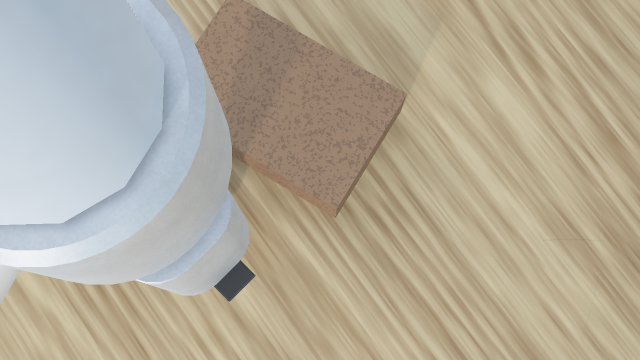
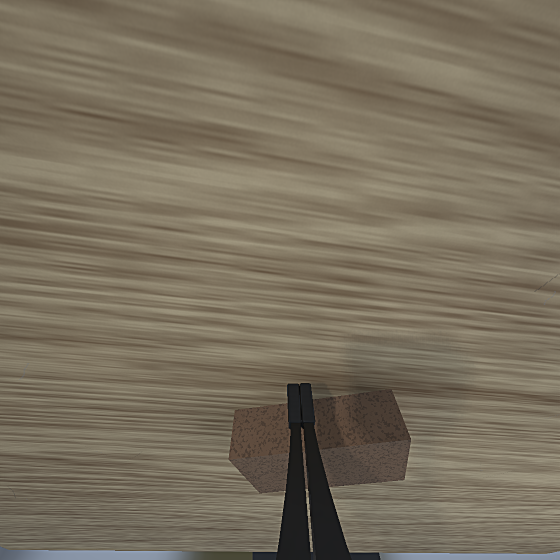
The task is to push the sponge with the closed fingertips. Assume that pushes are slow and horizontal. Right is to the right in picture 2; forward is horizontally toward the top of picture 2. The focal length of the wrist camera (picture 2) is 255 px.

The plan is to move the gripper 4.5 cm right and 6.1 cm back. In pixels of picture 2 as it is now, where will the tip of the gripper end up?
(365, 440)

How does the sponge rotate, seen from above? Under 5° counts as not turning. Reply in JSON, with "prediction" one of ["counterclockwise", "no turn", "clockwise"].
{"prediction": "clockwise"}

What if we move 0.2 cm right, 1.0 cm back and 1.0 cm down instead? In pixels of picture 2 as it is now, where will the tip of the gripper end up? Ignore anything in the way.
(300, 379)
